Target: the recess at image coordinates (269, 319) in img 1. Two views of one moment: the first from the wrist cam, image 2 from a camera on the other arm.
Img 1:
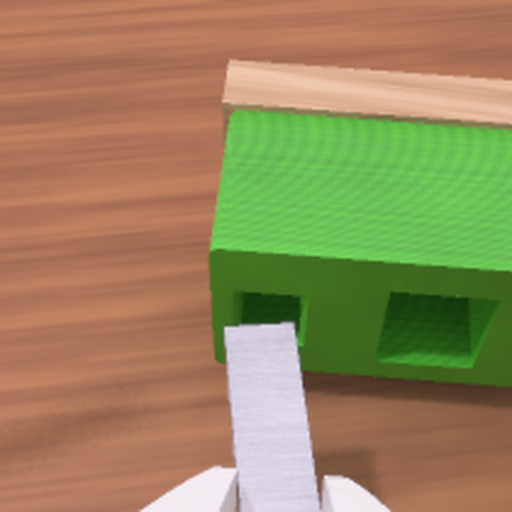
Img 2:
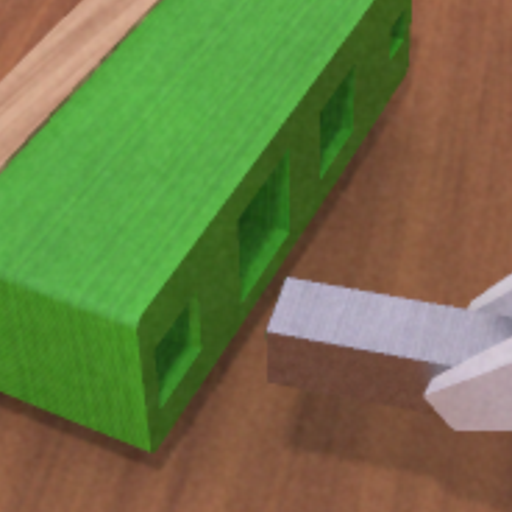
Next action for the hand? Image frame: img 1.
Swing the held workpiece's rear end 10° to the left, pivoting on its tip. Shift the held workpiece 1.9 mm to the right and 17.3 mm further from the camera. Then slide it straight in.
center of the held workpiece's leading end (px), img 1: [258, 347]
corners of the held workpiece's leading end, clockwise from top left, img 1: [224, 326], [293, 322], [289, 365], [225, 369]
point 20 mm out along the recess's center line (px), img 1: [263, 385]
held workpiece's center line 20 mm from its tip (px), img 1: [267, 425]
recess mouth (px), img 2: [178, 349]
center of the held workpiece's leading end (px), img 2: [277, 329]
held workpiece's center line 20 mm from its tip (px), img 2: [380, 349]
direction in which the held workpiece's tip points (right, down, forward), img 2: [-0.95, -0.16, 0.25]
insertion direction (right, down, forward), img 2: [-0.89, -0.27, 0.37]
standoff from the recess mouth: 22.7 mm
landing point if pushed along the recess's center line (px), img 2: [171, 293]
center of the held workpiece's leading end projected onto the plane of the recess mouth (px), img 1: [266, 267]
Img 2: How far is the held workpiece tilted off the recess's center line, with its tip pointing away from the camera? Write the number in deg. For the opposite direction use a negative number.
-6
